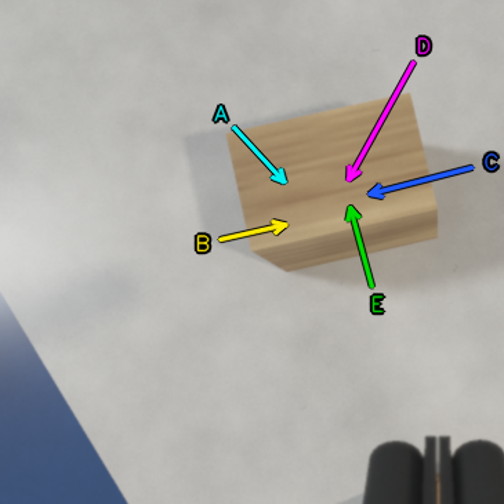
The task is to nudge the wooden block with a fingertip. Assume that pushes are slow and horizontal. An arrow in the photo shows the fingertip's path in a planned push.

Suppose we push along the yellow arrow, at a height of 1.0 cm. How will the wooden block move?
It slides along with almost no turn.
